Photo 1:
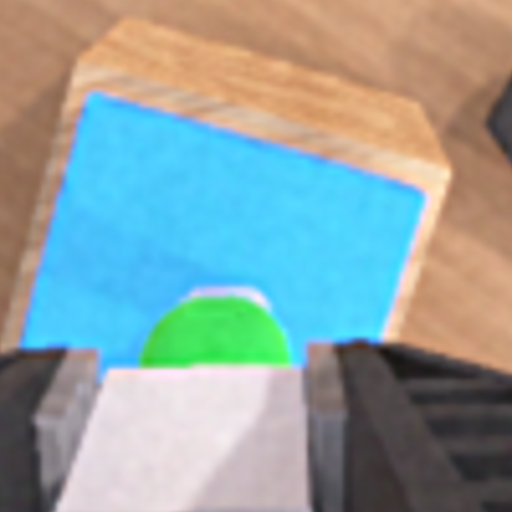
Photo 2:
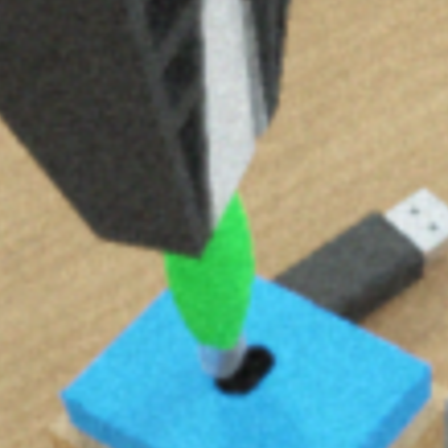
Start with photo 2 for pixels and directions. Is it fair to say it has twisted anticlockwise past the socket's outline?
Yes
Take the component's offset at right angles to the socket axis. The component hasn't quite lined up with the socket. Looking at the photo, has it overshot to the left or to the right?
It has overshot to the left.
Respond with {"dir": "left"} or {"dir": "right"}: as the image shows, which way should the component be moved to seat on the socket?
{"dir": "right"}
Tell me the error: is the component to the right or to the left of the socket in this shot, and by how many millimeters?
To the left, 2.5 millimeters
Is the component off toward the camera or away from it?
away
